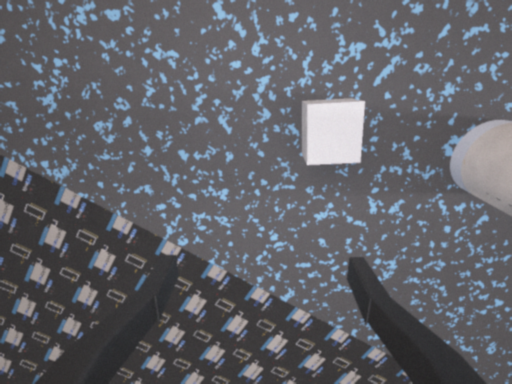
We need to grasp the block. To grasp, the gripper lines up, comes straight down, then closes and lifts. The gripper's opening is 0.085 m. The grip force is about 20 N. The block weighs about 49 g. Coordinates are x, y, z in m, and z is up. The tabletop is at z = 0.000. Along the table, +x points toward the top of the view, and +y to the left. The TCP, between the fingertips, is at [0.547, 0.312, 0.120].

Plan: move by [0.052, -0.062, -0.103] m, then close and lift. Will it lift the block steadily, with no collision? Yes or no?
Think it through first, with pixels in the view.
Open fingertips: [288, 129] and [401, 129]
Their height above the table: 0.017 m
Way in: clear.
The fingers overlap it by 0.017 m from their tips.
Width at the pads: 0.038 m
Once gripped, the pads press on it head-on.
Weight: about 49 g
Center of mass: [329, 130], 0.001 m horizontally from the middle of where it's gripped
The pads can hold that.
Answer: Yes

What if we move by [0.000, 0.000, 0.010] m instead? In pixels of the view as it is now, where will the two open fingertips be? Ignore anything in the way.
[171, 278] and [353, 280]

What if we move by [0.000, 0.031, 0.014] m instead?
[102, 282] and [287, 285]
